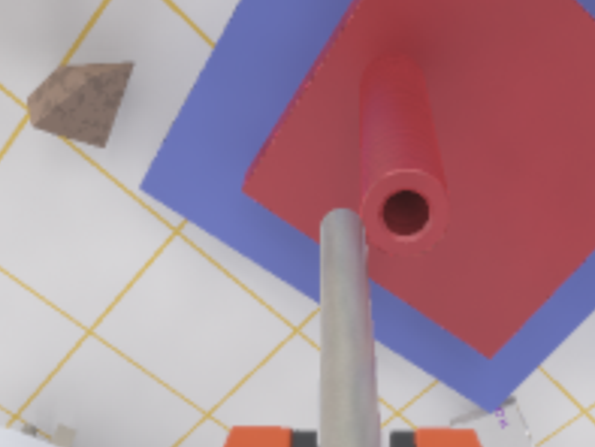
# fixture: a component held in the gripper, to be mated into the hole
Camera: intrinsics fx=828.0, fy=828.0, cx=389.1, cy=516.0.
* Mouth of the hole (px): [406, 215]
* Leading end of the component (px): [342, 230]
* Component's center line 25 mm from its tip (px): [345, 309]
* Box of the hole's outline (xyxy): [382, 192, 429, 238]
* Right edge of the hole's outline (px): [429, 214]
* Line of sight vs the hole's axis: 23°
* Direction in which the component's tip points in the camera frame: [-0.06, -0.69, 0.72]
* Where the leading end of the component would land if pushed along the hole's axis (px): [343, 206]
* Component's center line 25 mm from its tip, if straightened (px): [340, 307]

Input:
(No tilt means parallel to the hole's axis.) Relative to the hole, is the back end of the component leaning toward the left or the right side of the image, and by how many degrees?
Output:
Toward the right side, 2 degrees

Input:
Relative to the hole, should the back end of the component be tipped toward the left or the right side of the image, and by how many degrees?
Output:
Toward the left side, 2 degrees

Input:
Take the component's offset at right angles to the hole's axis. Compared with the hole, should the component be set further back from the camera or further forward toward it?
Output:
Further back

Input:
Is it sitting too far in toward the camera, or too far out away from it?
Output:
Too far in toward the camera

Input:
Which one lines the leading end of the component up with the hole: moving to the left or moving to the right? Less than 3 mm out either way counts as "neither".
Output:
Right

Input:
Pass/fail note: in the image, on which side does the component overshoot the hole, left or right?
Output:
Left
